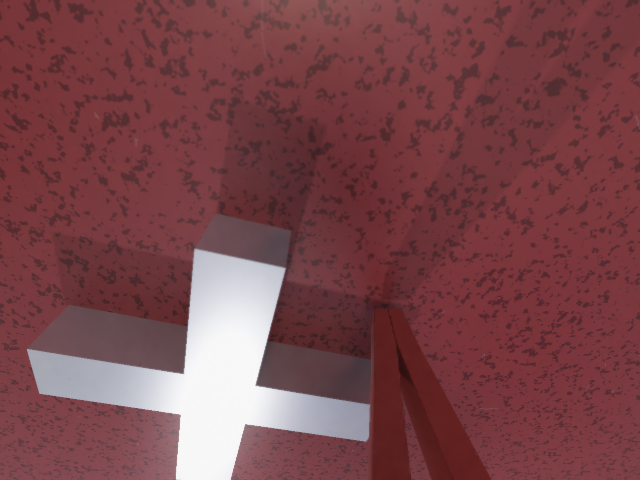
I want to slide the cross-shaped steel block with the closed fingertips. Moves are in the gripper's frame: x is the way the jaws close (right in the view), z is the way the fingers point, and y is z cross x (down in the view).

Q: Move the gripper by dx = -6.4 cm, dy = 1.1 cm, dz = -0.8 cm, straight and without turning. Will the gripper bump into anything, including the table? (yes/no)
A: yes

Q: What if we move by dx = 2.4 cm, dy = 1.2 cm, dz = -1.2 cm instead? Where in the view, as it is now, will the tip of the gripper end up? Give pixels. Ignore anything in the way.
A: [451, 369]

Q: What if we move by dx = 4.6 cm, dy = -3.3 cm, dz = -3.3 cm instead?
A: [608, 321]
